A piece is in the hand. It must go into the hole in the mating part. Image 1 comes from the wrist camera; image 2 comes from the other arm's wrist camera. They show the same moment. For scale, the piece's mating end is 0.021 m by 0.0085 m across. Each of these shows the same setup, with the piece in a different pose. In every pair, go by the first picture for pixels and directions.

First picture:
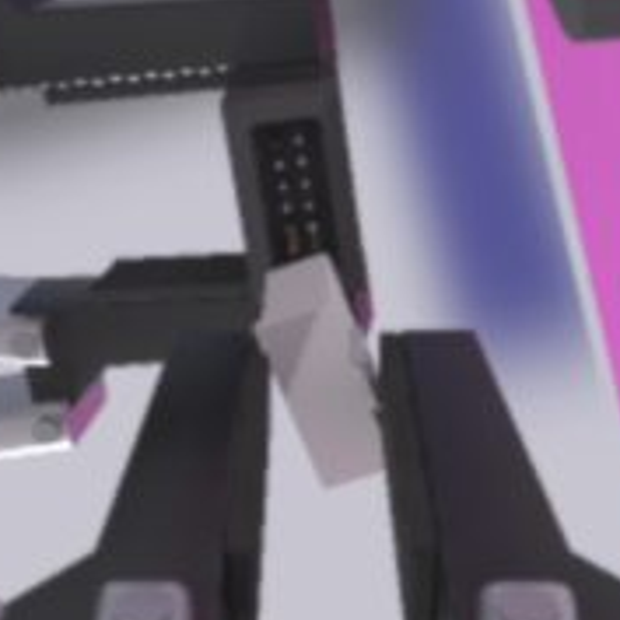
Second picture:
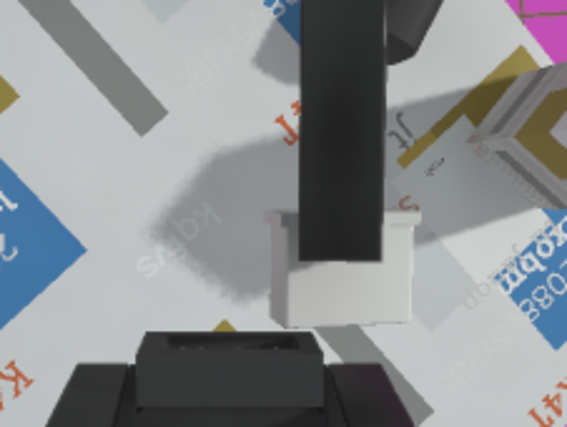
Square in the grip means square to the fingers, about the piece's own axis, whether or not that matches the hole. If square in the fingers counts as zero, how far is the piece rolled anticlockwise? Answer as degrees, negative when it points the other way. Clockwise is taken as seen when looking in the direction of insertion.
+20
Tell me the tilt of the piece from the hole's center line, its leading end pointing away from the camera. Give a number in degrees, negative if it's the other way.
0
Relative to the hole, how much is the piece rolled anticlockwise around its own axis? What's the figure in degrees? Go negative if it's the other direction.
+12
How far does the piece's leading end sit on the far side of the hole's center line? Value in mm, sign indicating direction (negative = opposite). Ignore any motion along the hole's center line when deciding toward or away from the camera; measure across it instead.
+17
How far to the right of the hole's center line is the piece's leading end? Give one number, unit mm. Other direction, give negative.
+4
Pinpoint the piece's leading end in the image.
(323, 331)
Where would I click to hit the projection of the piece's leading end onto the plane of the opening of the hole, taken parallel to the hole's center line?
(323, 320)
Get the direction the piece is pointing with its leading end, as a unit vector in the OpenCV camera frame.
[0.02, -0.30, 0.95]

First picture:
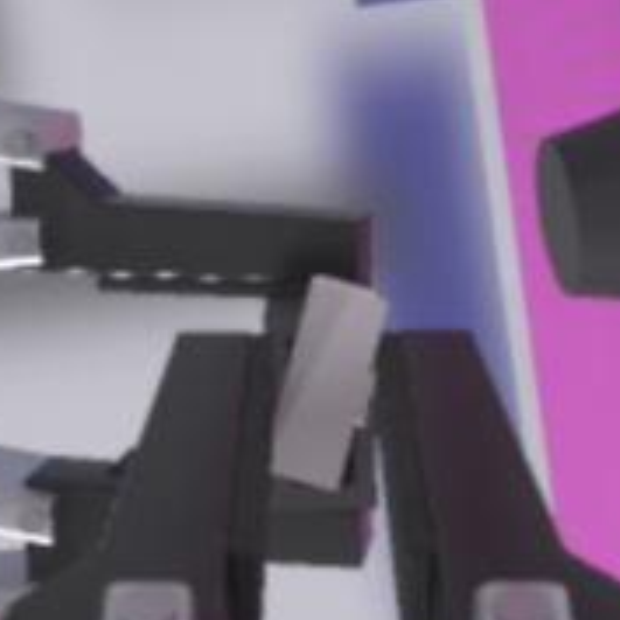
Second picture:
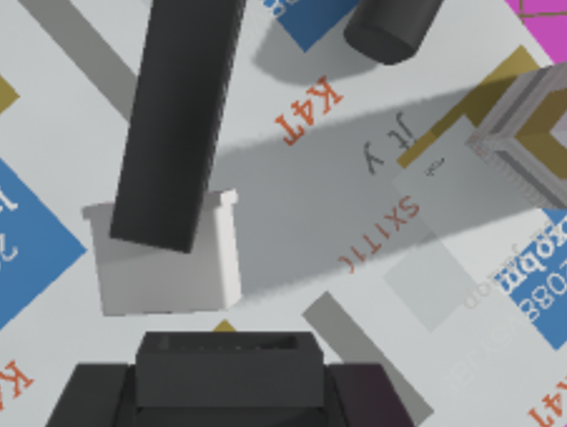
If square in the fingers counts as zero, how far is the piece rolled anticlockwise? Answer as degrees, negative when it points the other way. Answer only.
-16
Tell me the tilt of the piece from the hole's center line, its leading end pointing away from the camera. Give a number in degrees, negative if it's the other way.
+6
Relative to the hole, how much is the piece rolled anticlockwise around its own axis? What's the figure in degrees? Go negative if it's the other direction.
-16
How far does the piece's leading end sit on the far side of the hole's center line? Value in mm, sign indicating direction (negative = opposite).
-9
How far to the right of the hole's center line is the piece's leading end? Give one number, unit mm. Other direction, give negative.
+1
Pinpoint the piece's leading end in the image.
(324, 359)
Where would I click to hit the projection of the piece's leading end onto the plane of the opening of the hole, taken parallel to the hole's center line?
(324, 348)
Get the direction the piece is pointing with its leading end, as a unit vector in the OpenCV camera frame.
[0.04, 0.01, 1.00]

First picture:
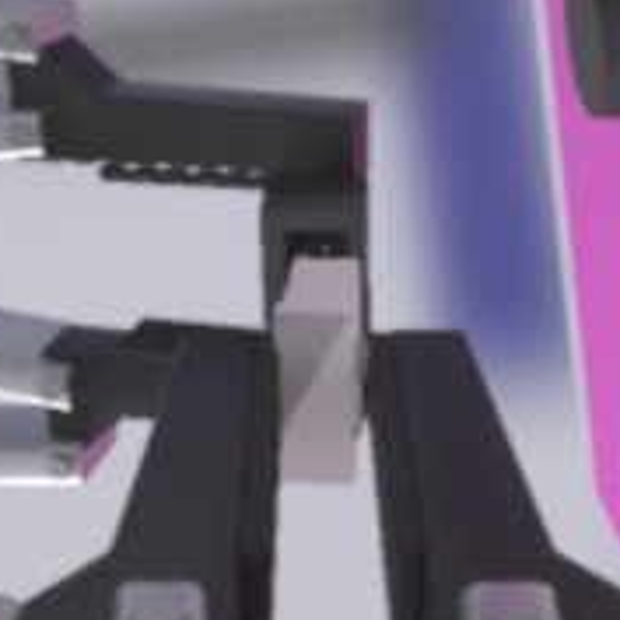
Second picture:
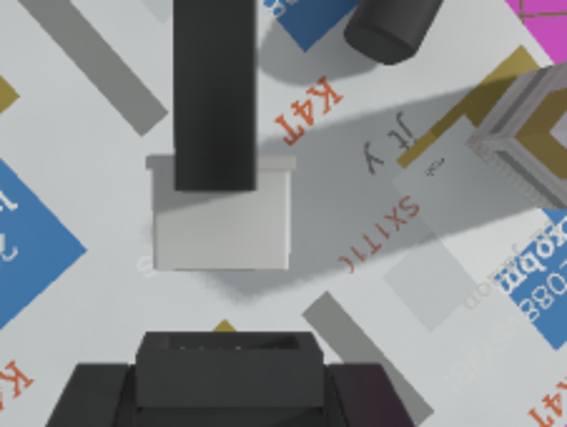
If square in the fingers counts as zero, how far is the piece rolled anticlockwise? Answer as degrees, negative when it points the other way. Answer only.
0
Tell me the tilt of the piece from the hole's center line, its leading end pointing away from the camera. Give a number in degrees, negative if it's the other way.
0
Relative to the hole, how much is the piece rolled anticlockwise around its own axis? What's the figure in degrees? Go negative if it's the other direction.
-1
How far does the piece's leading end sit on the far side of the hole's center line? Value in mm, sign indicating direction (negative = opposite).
-1
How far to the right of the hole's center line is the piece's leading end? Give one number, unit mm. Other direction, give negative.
+2
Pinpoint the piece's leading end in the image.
(327, 331)
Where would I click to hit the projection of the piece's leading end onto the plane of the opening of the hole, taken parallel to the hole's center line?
(329, 293)
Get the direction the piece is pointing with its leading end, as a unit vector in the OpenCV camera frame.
[0.12, -0.30, 0.95]

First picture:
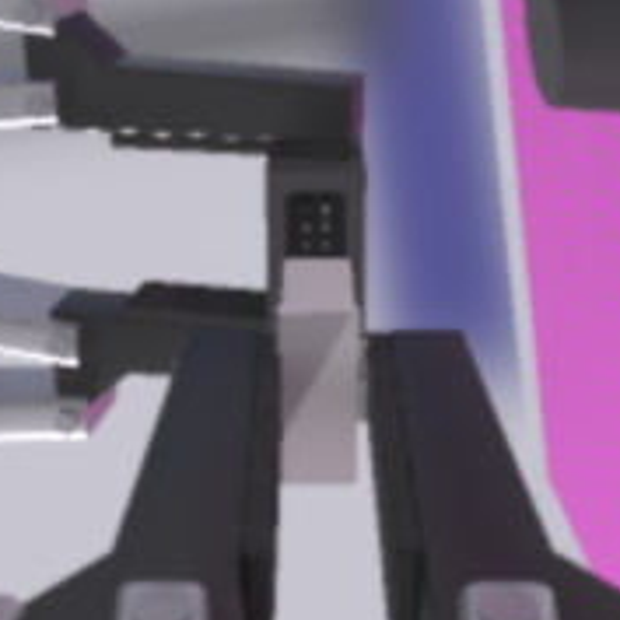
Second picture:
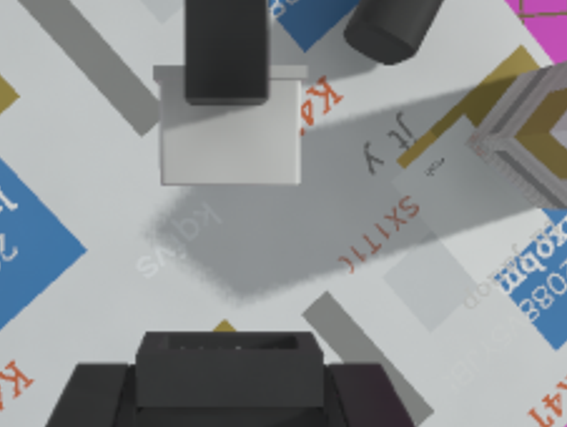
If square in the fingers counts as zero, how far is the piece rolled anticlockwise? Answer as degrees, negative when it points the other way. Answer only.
0
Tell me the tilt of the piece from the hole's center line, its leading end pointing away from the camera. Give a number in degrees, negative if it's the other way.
0
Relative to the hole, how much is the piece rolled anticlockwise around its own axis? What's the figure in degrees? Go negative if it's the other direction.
0
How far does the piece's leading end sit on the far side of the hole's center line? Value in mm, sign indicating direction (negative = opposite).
0
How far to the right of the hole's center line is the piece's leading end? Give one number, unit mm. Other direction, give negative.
0
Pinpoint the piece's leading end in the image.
(317, 331)
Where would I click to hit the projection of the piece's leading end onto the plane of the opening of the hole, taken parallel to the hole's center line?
(316, 258)
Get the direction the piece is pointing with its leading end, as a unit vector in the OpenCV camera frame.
[0.02, -0.30, 0.95]

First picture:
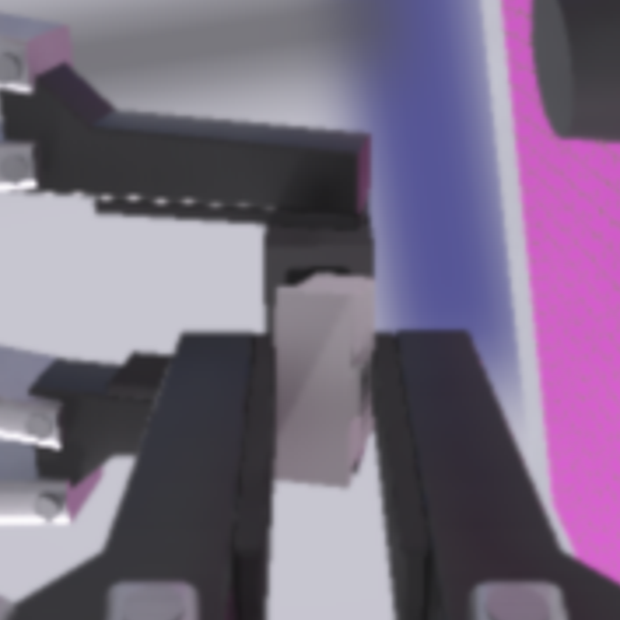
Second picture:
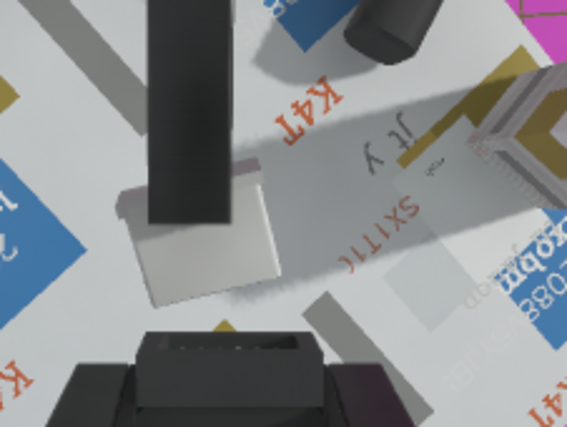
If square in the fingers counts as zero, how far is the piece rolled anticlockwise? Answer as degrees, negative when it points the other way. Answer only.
-2
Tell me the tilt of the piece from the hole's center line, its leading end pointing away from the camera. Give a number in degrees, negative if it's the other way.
+15
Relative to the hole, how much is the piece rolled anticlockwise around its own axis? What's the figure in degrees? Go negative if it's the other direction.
0
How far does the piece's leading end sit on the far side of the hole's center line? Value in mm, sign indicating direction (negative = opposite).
-2
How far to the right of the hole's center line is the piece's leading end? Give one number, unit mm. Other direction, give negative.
+3
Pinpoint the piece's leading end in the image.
(342, 355)
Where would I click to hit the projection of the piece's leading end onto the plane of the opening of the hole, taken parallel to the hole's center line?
(340, 325)
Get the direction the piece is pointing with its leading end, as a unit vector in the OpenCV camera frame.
[0.26, -0.04, 0.97]

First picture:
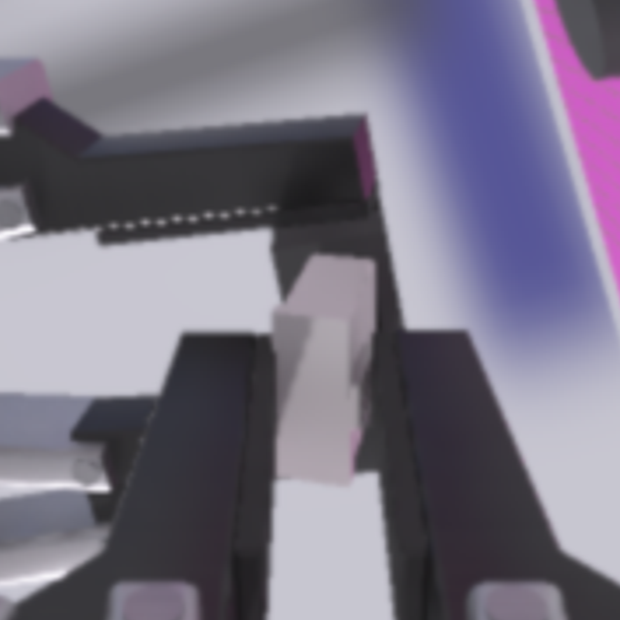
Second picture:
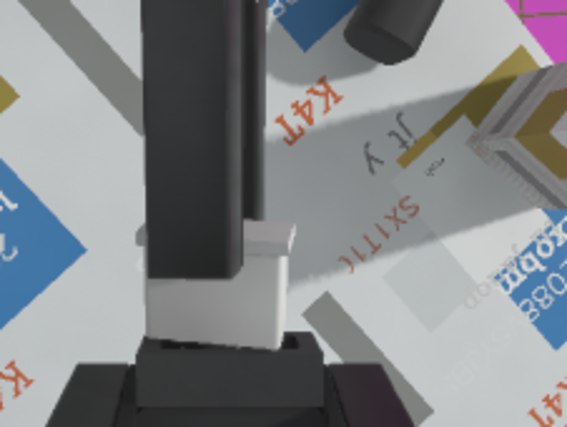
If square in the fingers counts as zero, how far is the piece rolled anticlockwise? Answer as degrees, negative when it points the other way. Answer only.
0
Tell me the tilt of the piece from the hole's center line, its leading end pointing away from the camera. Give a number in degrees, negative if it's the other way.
-2
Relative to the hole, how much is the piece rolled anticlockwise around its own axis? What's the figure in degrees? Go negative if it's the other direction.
-11
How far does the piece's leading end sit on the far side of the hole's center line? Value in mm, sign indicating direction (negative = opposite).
-2
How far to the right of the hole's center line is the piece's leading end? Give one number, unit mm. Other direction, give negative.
-1
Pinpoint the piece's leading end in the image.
(342, 328)
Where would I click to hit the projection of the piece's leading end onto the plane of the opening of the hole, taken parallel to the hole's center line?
(342, 323)
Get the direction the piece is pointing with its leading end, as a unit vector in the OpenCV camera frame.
[0.26, -0.34, 0.90]
